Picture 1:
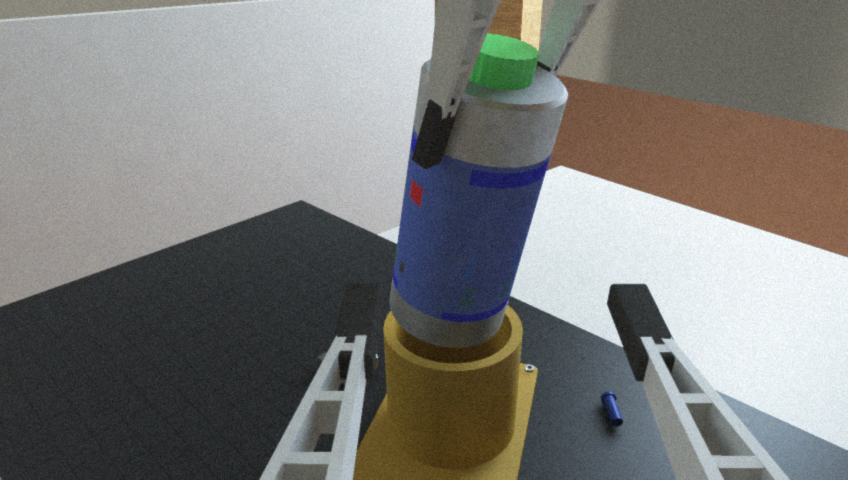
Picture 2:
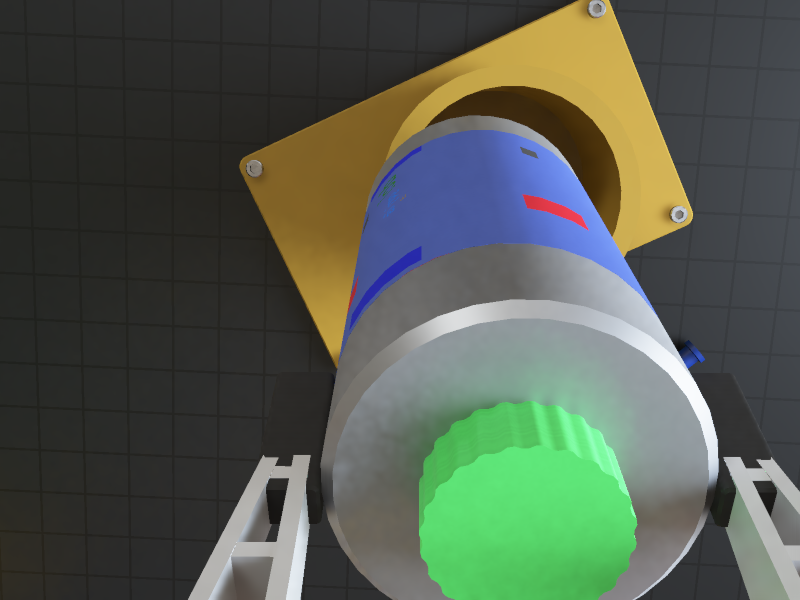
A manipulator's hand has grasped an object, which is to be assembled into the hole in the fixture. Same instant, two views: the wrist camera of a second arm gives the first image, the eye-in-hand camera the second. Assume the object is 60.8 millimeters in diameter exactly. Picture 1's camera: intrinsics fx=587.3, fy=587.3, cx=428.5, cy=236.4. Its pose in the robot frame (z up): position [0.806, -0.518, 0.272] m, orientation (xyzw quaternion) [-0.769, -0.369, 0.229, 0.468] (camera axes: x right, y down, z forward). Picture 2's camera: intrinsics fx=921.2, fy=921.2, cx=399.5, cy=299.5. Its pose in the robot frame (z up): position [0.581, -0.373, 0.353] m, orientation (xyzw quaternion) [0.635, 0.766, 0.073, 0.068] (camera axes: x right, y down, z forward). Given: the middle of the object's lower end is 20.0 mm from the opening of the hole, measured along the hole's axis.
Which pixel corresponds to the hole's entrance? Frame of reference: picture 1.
x=452, y=325
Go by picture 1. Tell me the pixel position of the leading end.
x=446, y=308
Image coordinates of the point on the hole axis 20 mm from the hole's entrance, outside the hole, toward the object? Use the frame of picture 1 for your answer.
x=453, y=295
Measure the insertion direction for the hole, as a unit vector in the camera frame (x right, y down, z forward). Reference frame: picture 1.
[0.01, 0.89, 0.46]
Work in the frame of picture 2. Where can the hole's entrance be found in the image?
x=510, y=199
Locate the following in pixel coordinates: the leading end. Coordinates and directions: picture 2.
x=474, y=222
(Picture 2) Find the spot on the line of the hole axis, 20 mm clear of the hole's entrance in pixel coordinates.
x=517, y=205
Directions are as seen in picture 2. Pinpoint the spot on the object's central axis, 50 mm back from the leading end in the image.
x=485, y=291
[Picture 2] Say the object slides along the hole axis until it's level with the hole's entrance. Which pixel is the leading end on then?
x=469, y=214
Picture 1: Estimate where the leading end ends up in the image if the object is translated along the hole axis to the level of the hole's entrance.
x=445, y=338
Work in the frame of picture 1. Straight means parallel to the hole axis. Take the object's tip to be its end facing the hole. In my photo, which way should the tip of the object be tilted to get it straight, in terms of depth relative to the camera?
Toward the camera
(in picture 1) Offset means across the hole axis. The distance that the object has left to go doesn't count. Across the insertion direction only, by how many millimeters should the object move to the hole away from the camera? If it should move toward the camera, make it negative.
+12 mm
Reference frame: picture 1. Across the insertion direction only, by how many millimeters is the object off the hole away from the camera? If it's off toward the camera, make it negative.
-12 mm
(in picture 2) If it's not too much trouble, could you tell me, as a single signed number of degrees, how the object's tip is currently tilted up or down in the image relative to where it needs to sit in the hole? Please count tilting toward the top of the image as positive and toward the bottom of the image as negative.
+12°
